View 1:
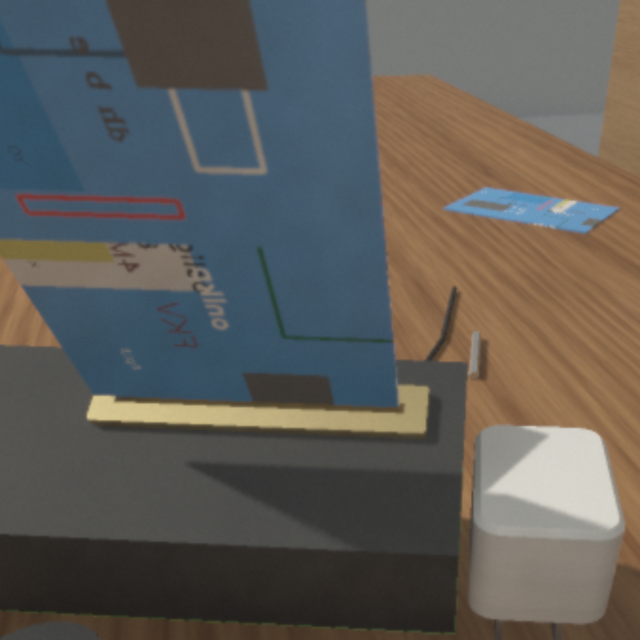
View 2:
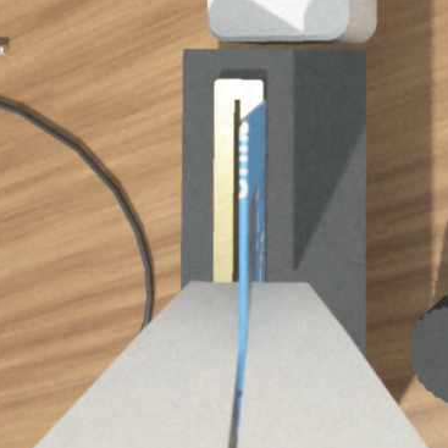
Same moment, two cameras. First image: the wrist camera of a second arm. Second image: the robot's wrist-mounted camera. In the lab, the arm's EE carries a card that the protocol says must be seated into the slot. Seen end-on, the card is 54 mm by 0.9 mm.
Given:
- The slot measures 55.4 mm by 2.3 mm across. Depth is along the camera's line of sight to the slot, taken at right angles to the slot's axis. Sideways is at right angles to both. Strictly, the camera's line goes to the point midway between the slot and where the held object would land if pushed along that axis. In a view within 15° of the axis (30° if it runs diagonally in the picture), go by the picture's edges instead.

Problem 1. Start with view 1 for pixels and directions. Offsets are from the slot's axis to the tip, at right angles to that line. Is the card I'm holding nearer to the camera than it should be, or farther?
It's nearer than it should be.

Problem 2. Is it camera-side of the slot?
Yes.

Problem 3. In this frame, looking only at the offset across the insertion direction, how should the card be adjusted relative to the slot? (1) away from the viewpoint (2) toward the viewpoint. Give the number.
1

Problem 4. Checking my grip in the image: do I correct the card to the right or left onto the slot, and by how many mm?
Right, 2.0 mm
